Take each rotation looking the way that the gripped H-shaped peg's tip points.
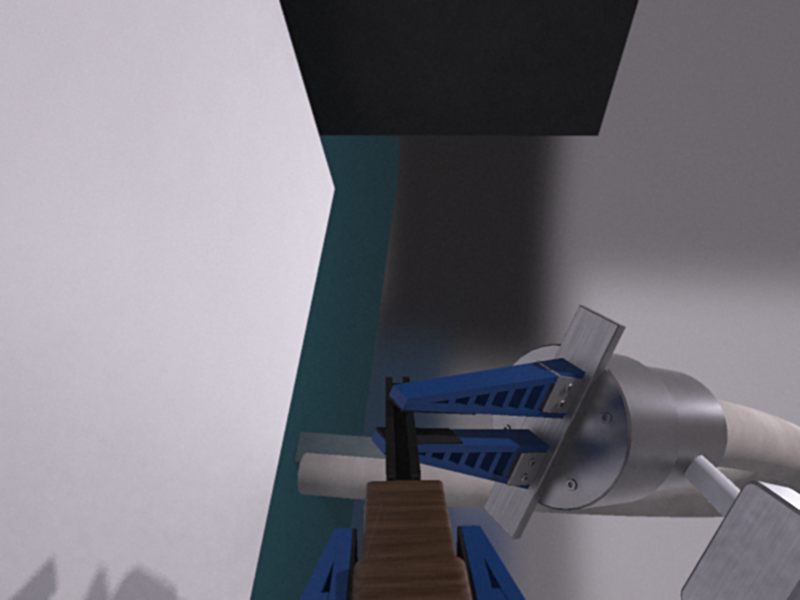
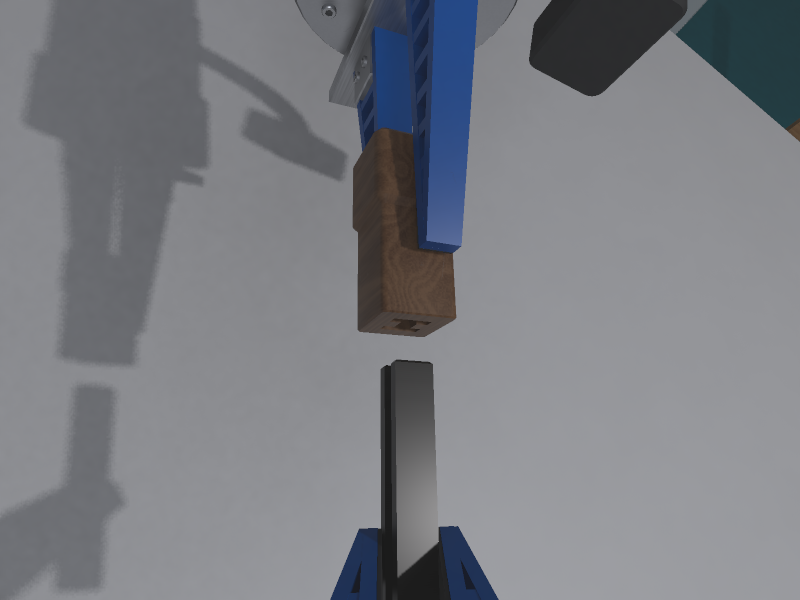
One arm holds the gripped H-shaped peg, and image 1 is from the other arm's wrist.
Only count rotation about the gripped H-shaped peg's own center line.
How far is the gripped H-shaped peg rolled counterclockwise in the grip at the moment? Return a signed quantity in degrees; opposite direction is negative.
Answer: -21
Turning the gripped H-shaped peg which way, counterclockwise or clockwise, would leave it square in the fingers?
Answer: counterclockwise
